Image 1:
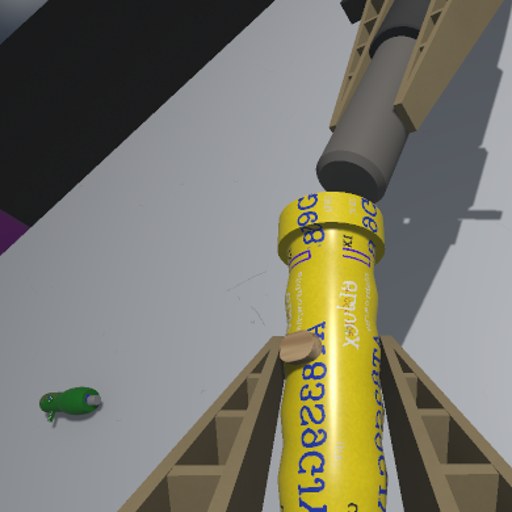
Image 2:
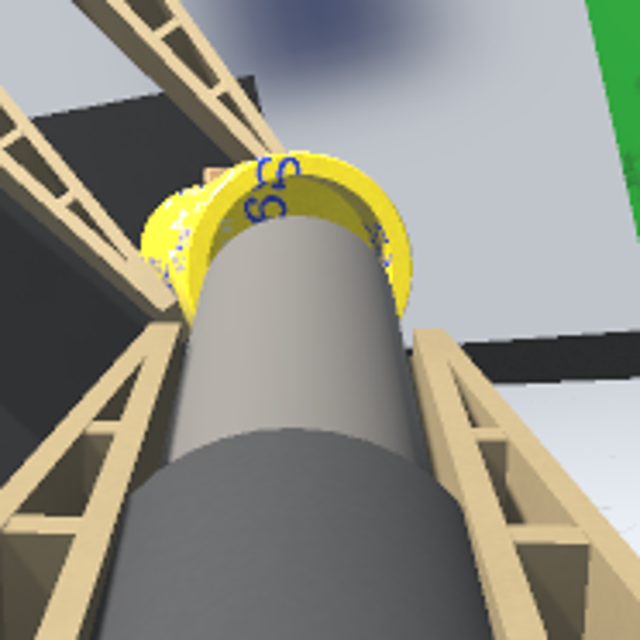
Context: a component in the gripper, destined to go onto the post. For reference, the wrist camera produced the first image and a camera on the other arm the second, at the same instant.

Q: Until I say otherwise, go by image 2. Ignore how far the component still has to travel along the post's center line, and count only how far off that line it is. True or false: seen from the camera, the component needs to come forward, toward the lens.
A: True
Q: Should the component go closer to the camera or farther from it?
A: Closer
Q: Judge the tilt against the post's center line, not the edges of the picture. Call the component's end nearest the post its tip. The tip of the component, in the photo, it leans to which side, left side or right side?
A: right
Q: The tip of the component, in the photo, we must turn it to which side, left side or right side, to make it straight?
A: left
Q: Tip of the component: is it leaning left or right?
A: Right.
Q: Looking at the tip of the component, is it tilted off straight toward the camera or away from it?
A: Toward
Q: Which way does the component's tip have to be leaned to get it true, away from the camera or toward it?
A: Away
